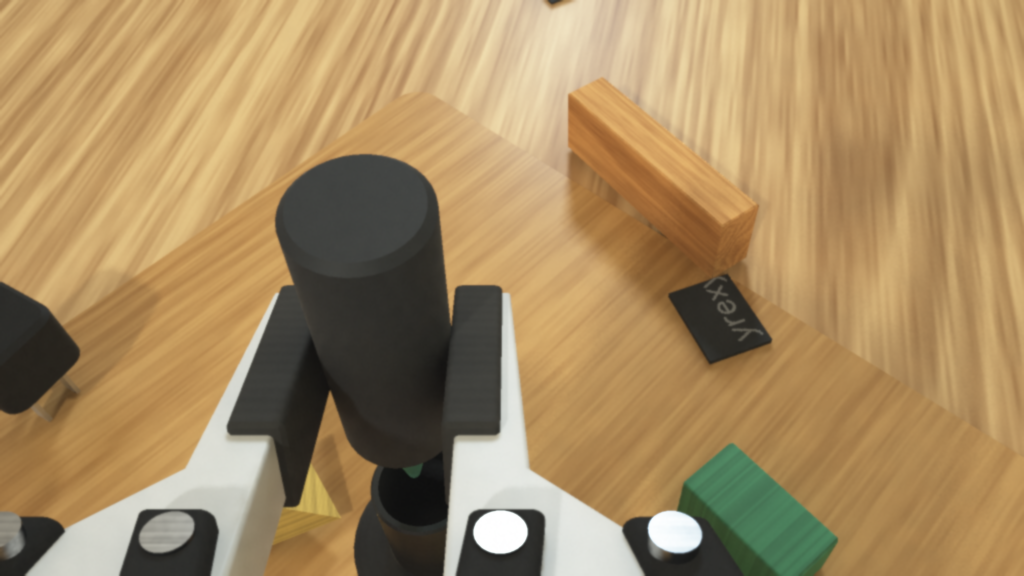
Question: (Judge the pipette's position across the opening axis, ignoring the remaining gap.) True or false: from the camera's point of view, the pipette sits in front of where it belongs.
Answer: False

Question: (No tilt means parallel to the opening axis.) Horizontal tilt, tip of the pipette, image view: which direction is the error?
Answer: Left

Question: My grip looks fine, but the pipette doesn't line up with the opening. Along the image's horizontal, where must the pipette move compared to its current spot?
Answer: To the right of it.

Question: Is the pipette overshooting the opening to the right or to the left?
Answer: left

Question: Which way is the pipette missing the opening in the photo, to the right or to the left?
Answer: It's missing it to the left.

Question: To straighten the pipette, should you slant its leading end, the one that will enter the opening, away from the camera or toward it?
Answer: toward
